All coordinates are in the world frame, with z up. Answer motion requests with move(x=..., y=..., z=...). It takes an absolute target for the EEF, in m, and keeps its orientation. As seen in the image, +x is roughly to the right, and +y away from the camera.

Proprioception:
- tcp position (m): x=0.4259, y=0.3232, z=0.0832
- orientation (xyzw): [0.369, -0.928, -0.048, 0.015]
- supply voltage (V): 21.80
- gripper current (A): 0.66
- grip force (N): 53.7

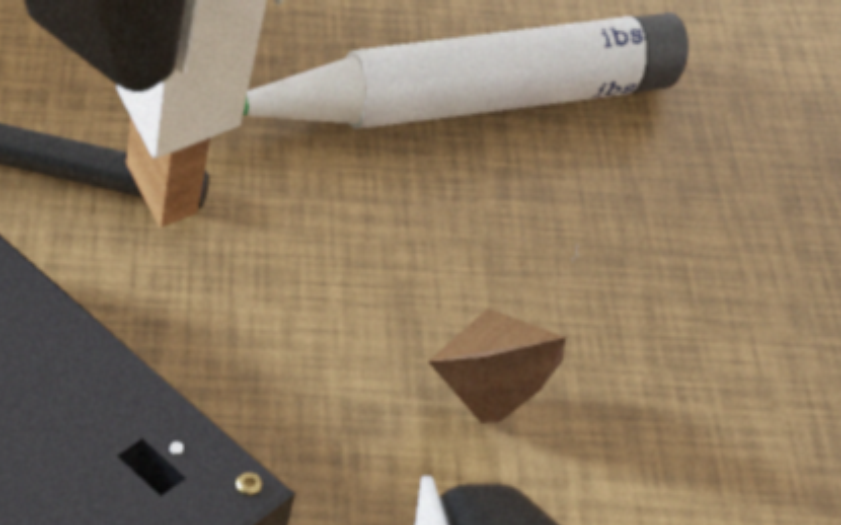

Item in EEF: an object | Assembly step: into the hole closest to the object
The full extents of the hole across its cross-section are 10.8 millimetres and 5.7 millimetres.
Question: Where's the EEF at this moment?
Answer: x=0.4259, y=0.3232, z=0.0832
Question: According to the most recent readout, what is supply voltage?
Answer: 21.80 V
